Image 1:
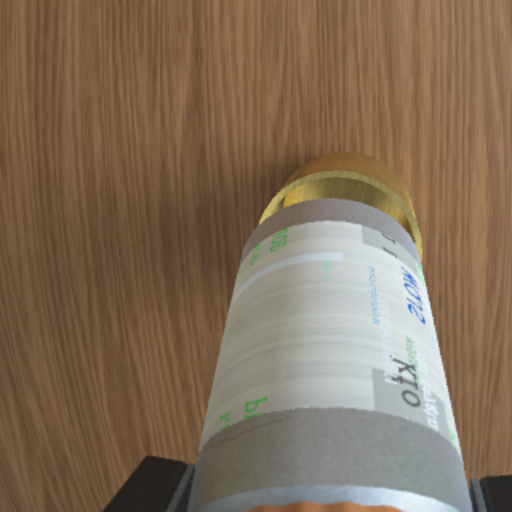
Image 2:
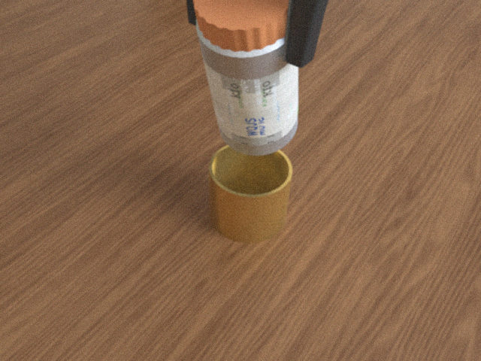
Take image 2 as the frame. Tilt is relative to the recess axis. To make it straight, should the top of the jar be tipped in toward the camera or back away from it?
It should be tipped 17 degrees back away from the camera.
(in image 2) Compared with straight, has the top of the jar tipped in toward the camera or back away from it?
It has tipped 17 degrees in toward the camera.
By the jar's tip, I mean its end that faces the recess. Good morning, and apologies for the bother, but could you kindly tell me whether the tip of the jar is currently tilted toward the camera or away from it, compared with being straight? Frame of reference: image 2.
Away
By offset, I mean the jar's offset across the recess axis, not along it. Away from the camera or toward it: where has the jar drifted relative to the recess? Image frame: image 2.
Away from it
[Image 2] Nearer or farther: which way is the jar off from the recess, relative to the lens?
Farther
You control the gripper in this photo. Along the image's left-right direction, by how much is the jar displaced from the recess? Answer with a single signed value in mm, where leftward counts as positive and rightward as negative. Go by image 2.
-3 mm
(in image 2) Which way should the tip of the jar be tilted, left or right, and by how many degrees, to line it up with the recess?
Left, 6 degrees
